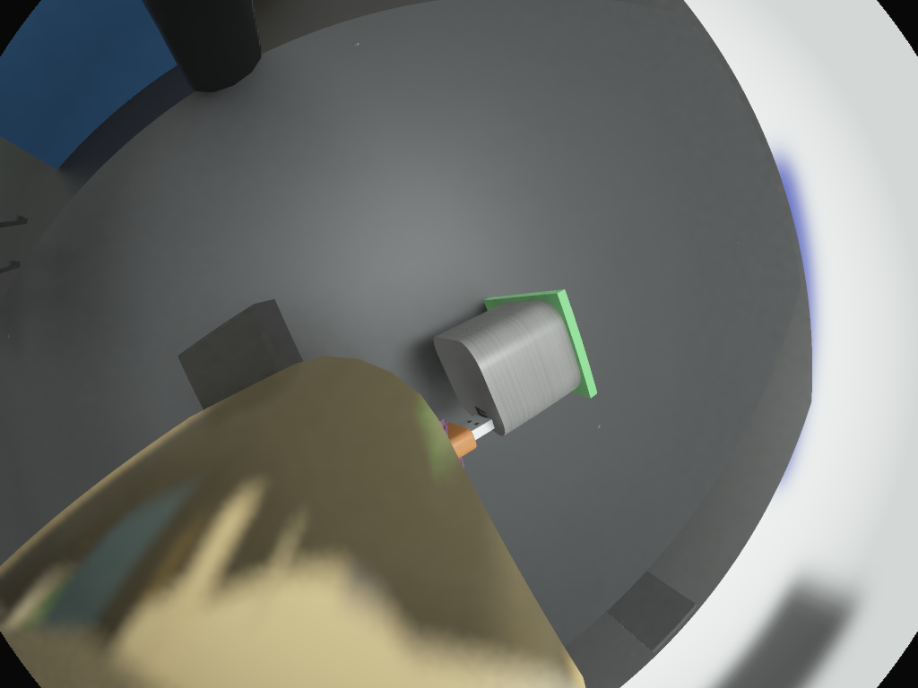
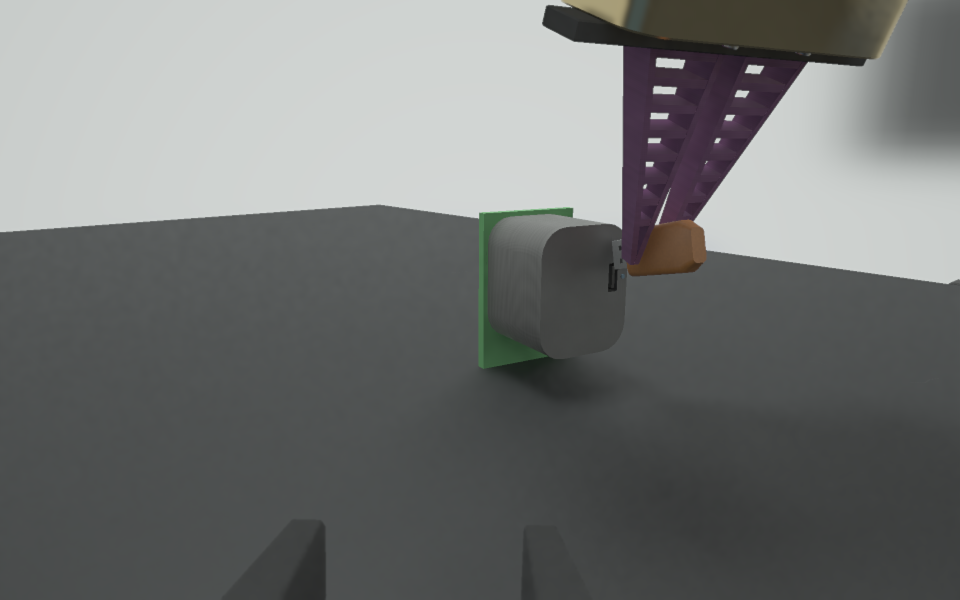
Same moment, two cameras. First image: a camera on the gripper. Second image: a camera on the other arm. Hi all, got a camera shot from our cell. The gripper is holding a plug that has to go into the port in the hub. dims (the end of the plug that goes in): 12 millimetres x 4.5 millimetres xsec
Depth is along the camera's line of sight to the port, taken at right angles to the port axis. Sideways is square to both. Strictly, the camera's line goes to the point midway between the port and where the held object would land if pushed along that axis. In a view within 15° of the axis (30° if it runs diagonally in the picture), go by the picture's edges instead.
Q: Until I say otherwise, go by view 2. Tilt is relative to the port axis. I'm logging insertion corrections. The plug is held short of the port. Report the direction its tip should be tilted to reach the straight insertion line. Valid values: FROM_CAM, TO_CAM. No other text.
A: TO_CAM
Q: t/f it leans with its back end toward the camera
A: true
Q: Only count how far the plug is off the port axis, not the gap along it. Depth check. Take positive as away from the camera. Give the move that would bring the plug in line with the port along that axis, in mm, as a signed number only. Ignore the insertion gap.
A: +3.5
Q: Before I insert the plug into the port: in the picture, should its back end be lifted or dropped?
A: Dropped
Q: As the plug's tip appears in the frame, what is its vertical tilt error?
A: Tip tilted down
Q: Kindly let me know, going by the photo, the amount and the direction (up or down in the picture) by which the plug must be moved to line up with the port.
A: Down, 9.6 mm
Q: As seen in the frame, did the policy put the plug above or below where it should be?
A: Above
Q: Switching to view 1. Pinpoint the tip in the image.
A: [484, 421]
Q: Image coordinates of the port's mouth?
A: [481, 413]
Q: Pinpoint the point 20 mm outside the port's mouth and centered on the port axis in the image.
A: [443, 434]
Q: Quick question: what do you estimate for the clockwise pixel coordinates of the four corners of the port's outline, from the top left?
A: [474, 405], [485, 412], [489, 421], [478, 414]
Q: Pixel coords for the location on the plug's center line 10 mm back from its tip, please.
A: [466, 432]
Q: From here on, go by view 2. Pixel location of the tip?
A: [617, 254]
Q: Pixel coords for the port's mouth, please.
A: [612, 277]
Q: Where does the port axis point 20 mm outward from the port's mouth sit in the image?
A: [646, 286]
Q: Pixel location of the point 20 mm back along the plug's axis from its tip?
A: [646, 251]
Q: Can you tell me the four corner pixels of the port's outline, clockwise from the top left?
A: [609, 263], [618, 262], [616, 291], [607, 292]
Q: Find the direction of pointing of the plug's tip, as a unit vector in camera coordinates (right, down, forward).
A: [-0.39, 0.01, 0.92]
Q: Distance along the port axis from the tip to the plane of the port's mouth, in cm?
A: 0.29 cm
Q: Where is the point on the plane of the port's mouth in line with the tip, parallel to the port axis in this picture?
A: [612, 253]
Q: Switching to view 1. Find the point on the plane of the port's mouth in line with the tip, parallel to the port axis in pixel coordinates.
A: [490, 417]
